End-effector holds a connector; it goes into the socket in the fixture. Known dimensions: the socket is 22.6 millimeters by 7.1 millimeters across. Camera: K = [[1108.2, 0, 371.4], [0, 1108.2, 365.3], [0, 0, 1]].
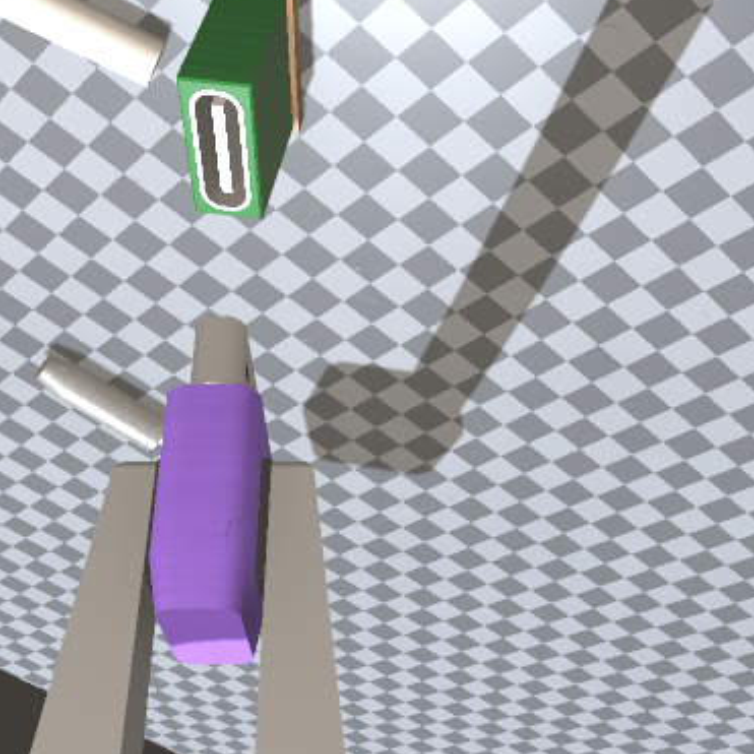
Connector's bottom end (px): (228, 361)
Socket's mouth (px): (221, 153)
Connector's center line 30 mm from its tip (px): (211, 578)
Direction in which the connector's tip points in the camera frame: [0.00, -0.85, 0.53]
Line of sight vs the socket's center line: 41°
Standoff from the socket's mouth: 46 mm
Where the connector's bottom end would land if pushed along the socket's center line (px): (298, 144)
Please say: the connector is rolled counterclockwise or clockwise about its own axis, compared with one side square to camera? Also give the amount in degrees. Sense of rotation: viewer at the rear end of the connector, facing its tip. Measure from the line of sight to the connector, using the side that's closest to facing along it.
Counterclockwise, 9°
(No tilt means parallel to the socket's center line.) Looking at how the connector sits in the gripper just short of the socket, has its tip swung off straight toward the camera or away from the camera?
Its tip has swung 6° toward the camera.
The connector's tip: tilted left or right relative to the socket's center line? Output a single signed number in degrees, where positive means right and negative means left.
-11
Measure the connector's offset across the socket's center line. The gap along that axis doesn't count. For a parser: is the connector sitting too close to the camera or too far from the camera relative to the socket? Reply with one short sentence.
It is too close to the camera.
